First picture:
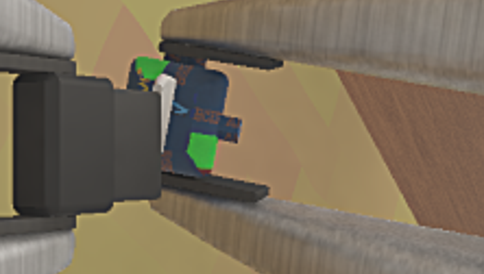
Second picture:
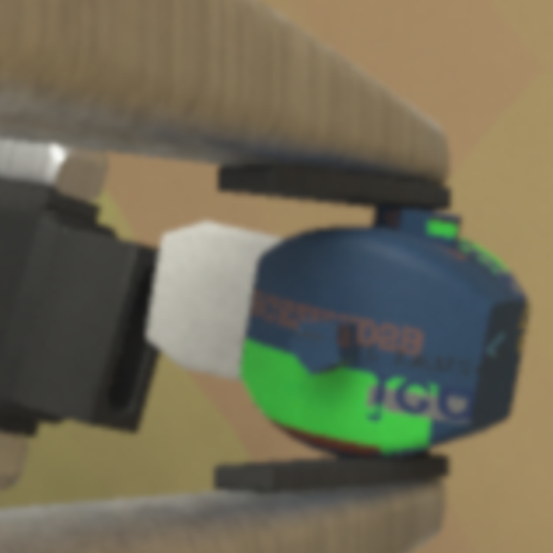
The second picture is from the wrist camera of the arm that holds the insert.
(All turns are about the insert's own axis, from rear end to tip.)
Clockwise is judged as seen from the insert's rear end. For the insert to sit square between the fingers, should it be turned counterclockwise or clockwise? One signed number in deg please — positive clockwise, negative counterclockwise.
4
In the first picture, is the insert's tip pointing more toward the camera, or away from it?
Toward
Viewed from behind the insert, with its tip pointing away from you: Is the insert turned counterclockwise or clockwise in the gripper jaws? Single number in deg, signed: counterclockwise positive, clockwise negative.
4
